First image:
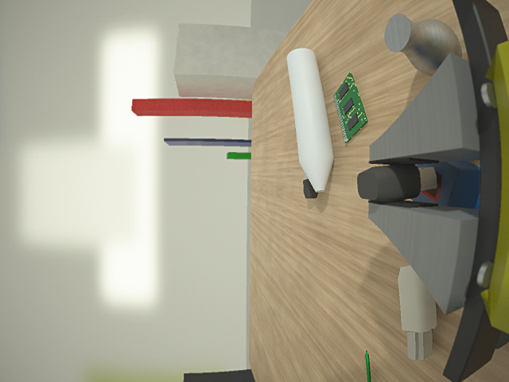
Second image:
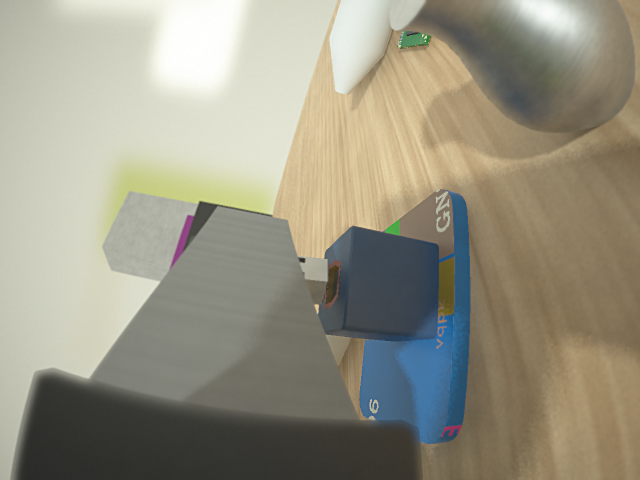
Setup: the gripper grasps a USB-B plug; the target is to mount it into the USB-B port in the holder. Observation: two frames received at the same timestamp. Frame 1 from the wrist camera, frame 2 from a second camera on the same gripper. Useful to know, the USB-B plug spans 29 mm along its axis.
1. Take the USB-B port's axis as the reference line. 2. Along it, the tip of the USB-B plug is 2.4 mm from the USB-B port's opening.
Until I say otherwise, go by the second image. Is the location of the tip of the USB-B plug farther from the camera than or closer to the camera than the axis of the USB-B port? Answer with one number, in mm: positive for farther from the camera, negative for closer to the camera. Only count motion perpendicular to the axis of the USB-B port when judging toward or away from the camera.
-2.4
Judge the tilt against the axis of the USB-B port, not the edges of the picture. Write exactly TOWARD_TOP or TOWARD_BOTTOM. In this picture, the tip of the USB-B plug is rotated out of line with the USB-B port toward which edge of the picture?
TOWARD_TOP
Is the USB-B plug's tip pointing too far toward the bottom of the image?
No
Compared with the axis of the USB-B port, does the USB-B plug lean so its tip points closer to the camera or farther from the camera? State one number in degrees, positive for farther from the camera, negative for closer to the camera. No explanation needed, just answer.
-6
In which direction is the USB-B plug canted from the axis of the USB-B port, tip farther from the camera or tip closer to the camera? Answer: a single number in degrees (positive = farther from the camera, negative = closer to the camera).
-6
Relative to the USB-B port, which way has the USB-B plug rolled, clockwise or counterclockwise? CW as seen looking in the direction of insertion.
Counterclockwise
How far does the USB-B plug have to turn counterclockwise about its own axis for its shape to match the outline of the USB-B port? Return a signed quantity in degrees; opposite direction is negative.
-22
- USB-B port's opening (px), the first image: (431, 183)
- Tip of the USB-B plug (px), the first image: (428, 177)
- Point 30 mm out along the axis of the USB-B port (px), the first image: (369, 182)
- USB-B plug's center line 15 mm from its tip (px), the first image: (400, 181)
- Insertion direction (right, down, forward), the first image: [0.98, 0.00, 0.20]
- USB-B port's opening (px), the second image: (332, 283)
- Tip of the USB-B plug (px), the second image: (325, 280)
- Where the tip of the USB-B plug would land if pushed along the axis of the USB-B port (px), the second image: (335, 281)
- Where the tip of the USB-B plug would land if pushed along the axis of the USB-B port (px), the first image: (432, 177)
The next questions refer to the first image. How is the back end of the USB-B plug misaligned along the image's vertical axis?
Tilted down
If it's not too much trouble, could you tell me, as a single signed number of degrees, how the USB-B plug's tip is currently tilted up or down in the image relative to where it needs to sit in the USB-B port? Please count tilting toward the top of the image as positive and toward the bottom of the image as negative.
+7°
